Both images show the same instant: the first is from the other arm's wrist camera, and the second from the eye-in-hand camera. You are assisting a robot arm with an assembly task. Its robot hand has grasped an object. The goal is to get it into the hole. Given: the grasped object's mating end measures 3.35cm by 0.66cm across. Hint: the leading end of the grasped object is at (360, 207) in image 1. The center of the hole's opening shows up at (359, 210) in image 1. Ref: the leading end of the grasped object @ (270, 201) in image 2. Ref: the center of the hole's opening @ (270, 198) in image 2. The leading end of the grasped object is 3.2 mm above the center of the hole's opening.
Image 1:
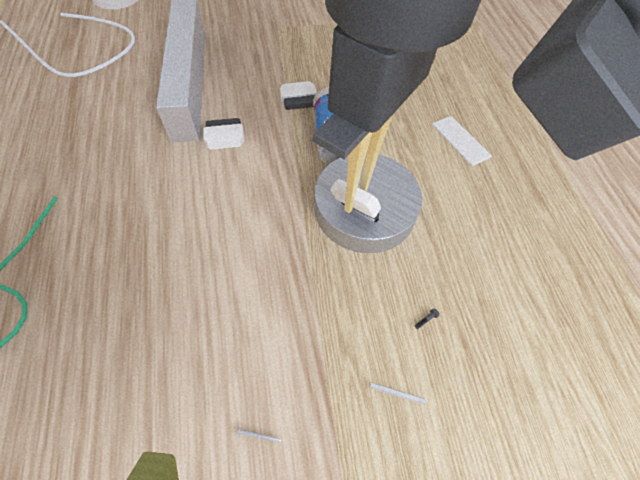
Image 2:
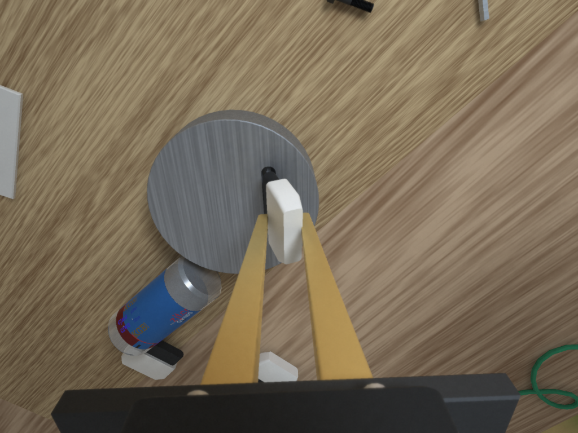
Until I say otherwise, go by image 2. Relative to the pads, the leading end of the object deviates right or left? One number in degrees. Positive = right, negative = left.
-20
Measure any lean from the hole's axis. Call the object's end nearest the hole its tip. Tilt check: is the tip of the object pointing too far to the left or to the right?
left
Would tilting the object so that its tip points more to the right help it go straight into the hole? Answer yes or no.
yes
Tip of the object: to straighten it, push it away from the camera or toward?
Away
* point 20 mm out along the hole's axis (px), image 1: (362, 194)
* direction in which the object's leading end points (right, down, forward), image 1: [0.29, 0.30, 0.91]
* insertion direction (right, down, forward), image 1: [-0.03, 0.50, 0.86]
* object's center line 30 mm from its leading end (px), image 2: (292, 237)
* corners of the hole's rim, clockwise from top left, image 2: (260, 167), (275, 166), (278, 227), (265, 227)
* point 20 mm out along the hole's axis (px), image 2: (268, 217)
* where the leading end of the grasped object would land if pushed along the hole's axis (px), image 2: (270, 198)
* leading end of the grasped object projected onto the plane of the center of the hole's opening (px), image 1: (359, 210)
